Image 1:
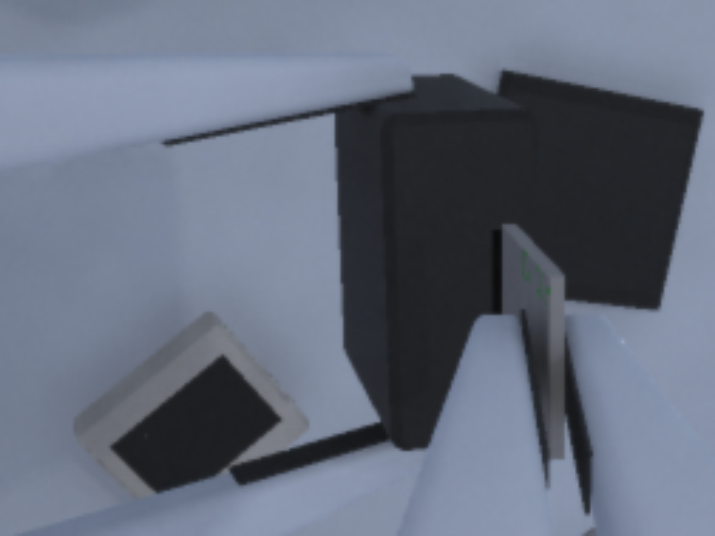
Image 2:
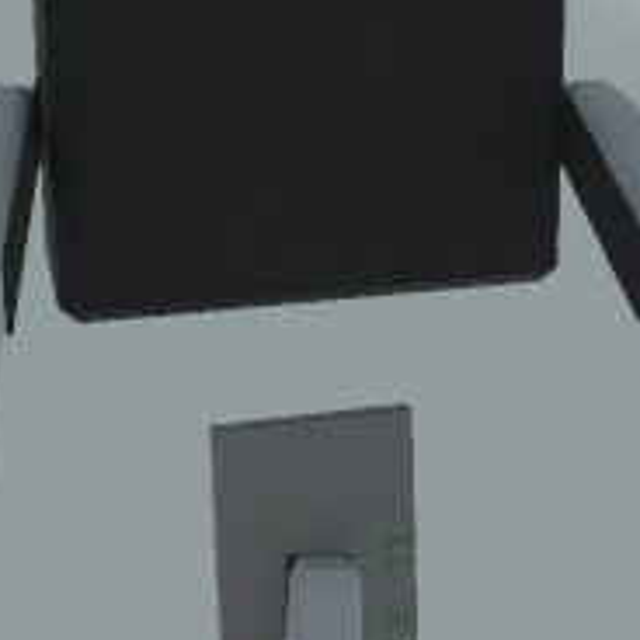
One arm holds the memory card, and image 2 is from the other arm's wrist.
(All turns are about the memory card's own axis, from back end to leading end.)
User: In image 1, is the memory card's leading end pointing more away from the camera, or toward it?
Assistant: Away
